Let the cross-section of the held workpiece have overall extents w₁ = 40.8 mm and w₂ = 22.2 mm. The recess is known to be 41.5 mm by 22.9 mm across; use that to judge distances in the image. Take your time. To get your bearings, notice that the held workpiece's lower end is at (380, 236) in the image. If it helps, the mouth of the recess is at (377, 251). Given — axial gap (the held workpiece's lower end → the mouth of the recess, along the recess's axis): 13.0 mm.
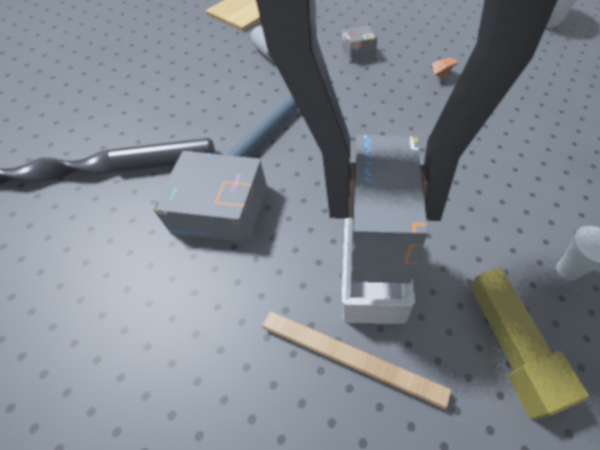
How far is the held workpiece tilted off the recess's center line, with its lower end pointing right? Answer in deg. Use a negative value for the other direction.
0
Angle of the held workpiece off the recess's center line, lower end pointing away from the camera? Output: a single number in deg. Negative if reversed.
0
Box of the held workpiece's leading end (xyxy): [352, 196, 410, 283]
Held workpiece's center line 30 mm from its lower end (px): (386, 192)
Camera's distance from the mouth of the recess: 16.8 cm
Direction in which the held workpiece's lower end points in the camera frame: [-0.04, 0.59, 0.81]
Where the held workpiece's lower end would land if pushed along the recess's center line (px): (378, 251)
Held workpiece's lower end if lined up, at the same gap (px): (379, 236)
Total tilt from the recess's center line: 0 degrees
